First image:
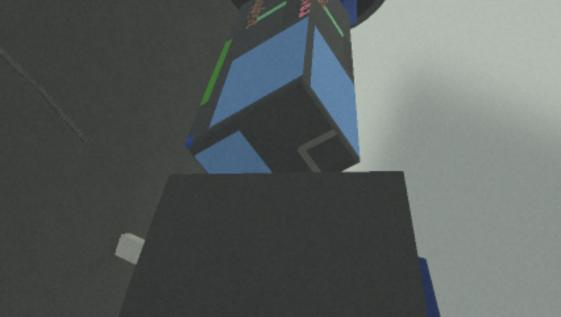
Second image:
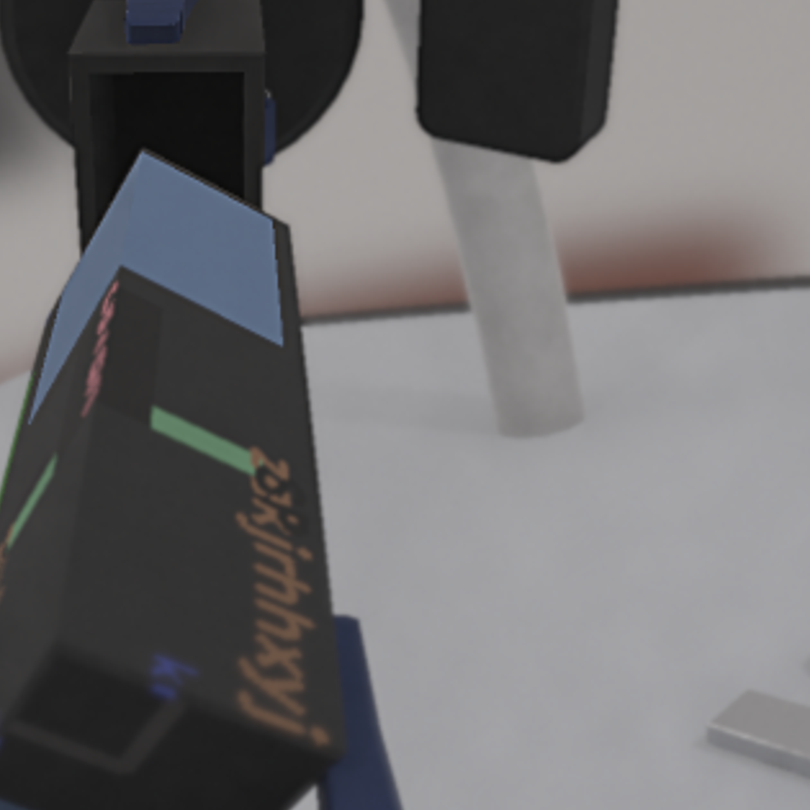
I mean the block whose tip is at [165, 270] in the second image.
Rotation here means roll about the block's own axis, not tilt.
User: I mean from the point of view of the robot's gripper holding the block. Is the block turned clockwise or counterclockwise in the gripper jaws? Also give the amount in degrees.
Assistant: Clockwise, 30.0°

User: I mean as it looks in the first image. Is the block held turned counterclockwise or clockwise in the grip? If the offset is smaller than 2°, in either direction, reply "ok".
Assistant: Counterclockwise
